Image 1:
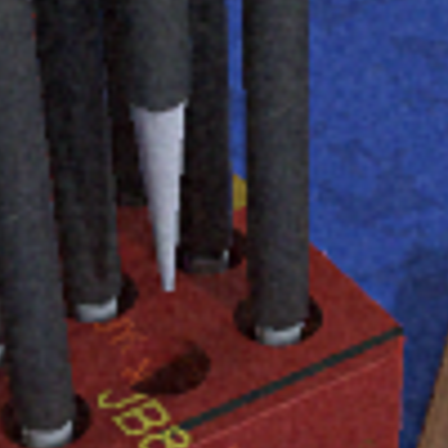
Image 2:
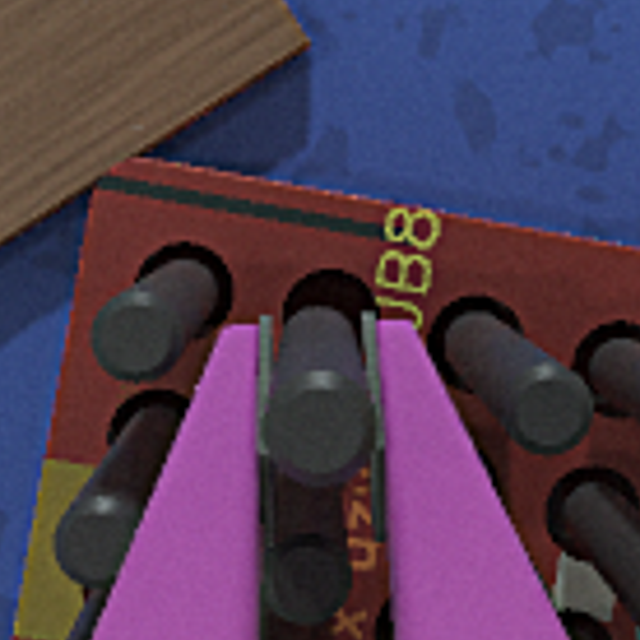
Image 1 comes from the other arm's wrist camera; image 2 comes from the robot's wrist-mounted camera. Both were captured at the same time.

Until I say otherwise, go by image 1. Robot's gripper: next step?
It's lined up and straight, so slide it straight in.
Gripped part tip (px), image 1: [167, 288]
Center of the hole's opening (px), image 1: [164, 366]
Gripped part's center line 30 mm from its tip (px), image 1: [154, 50]
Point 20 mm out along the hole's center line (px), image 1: [154, 224]
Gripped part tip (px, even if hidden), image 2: [317, 327]
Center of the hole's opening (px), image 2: [330, 318]
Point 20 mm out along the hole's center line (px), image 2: [333, 330]
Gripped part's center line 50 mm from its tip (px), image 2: [318, 367]
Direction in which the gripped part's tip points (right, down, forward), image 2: [-0.06, -0.04, 1.00]
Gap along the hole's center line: 10 mm
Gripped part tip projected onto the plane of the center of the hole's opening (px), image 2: [316, 321]
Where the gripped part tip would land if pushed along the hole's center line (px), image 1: [172, 359]
